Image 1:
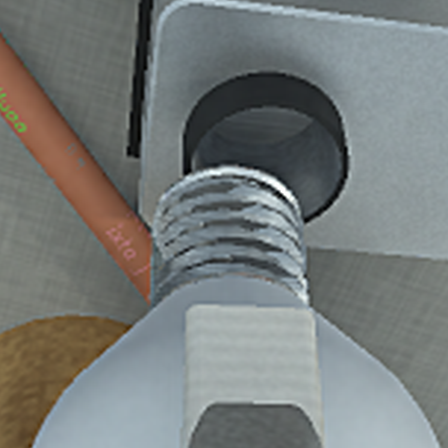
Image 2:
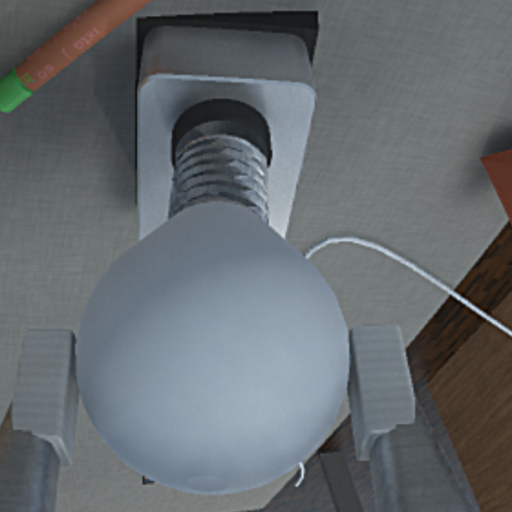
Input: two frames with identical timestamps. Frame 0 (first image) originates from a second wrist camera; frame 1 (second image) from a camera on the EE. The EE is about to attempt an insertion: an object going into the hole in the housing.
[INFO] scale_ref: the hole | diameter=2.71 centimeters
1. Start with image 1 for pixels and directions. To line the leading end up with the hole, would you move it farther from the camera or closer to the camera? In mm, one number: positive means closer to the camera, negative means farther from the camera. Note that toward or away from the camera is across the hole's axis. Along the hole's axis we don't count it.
-1

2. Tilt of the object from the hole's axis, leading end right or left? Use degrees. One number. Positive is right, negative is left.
0.7

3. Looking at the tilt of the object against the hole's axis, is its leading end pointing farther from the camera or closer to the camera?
closer
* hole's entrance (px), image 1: [266, 170]
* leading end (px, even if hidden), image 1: [227, 219]
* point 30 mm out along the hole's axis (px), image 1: [276, 286]
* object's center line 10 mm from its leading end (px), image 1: [228, 260]
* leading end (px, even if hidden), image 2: [221, 168]
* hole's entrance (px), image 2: [221, 156]
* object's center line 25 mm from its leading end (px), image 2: [217, 236]
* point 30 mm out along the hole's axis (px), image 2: [223, 232]
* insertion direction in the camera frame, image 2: [-0.04, -0.76, 0.65]
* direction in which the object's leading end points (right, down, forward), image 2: [0.01, -0.76, 0.65]
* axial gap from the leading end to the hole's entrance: 13 mm
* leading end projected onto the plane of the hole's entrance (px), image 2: [220, 137]
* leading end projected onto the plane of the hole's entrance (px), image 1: [225, 170]
